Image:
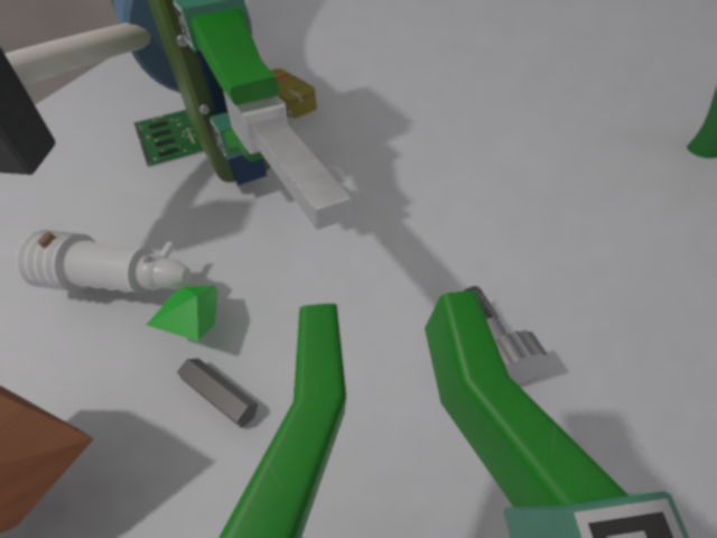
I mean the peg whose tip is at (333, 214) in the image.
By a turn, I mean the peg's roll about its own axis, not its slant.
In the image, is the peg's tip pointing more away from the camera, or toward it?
toward
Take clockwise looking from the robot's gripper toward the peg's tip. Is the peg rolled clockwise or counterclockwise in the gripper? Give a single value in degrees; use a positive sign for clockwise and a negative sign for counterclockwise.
-2.7
